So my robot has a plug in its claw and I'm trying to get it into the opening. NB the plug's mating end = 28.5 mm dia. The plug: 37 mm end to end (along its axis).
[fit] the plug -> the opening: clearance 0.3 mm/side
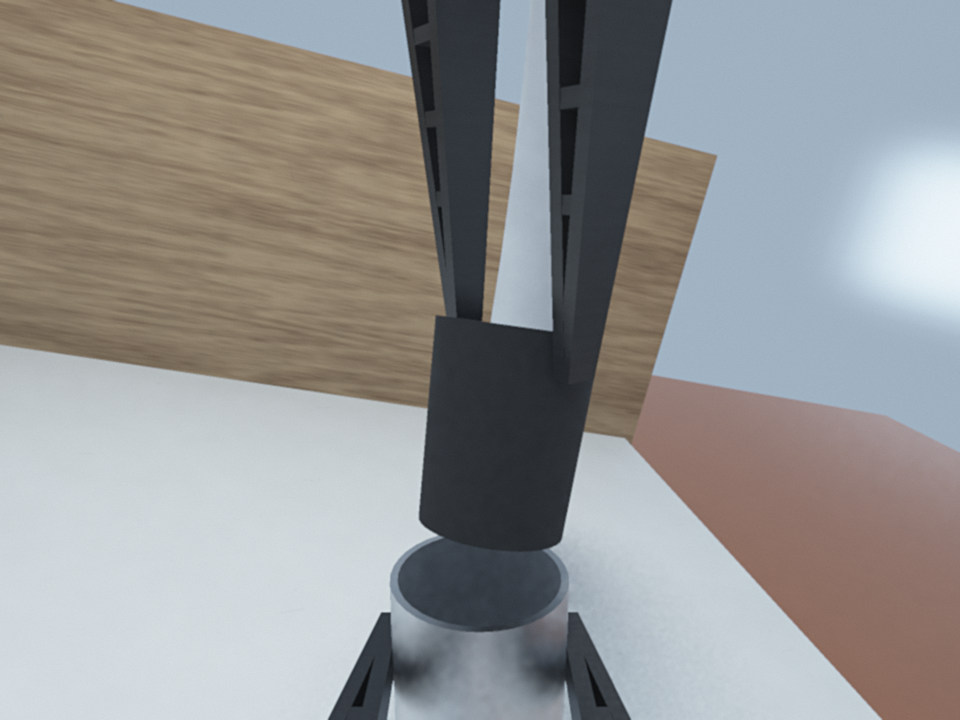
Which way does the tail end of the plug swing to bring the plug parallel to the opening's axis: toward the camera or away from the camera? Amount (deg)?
toward, 11.6°
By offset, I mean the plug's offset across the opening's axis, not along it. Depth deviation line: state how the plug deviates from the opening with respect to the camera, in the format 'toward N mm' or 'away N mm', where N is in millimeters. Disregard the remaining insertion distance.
away 5.8 mm
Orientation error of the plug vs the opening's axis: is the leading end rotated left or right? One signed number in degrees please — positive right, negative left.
-7.8
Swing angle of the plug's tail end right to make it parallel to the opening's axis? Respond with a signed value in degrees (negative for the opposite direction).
-7.8
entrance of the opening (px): (479, 574)
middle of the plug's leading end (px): (490, 524)
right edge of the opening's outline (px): (560, 574)
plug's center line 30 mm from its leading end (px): (513, 364)
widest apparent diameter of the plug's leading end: 145 px
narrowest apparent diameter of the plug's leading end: 44 px
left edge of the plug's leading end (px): (418, 515)
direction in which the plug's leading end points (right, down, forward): [-0.14, 0.99, 0.07]
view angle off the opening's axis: 57.2°
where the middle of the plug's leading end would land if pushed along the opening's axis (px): (490, 556)
